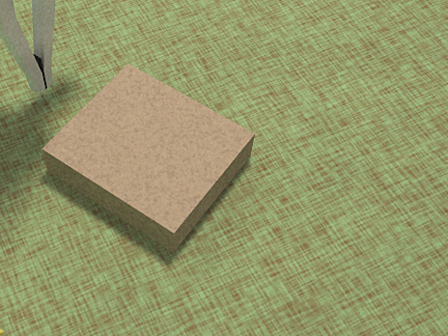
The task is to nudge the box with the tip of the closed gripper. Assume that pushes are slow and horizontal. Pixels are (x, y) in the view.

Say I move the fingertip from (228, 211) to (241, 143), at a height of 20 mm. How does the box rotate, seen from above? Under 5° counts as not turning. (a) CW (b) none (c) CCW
c
